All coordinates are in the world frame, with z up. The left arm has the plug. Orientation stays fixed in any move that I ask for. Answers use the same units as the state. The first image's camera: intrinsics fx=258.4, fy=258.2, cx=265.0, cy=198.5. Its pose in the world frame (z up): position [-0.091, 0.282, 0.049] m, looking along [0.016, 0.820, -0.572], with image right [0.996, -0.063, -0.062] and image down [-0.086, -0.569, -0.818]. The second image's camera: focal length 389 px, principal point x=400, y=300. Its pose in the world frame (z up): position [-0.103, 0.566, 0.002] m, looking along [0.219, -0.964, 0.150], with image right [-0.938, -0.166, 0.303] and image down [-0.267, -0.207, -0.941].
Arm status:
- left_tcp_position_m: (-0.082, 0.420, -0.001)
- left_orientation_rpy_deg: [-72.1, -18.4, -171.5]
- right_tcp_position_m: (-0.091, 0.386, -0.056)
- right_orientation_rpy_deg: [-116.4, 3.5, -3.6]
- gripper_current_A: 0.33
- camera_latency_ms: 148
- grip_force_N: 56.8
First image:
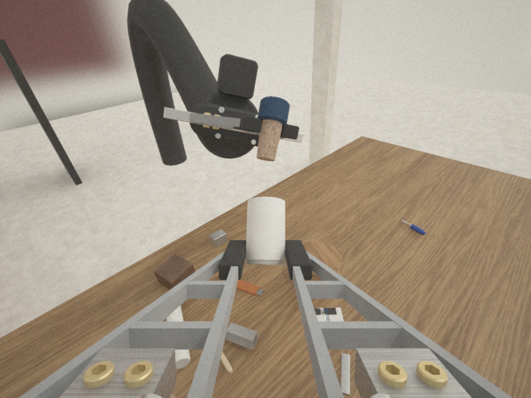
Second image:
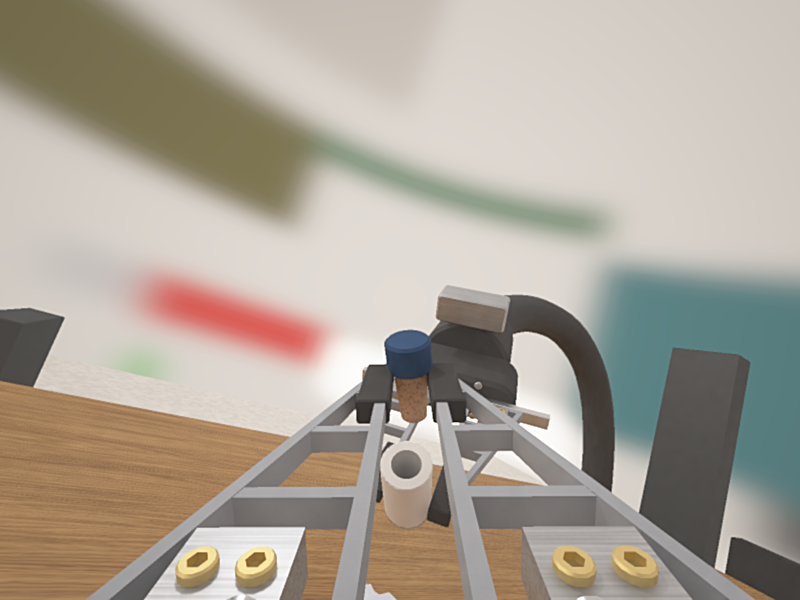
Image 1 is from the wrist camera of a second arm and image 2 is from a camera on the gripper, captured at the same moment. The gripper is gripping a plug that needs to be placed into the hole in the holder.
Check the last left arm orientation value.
[-72.1, -18.4, -171.5]
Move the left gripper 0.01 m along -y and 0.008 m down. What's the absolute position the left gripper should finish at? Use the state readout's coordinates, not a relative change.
(-0.082, 0.410, -0.009)
